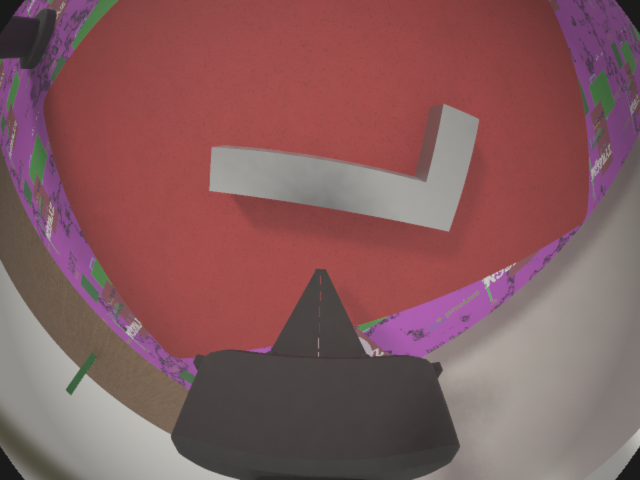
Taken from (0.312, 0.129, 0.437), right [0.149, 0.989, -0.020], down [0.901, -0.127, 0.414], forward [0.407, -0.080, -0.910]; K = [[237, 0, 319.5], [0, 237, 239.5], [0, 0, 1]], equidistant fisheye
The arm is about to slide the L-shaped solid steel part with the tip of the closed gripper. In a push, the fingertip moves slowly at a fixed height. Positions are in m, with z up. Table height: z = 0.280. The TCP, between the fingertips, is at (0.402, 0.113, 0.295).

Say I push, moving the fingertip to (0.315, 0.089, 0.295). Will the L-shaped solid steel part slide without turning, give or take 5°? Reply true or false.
false

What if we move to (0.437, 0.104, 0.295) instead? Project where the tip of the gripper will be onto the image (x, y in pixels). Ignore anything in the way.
(315, 312)

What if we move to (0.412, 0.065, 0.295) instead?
(260, 291)

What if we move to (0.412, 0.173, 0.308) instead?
(408, 285)
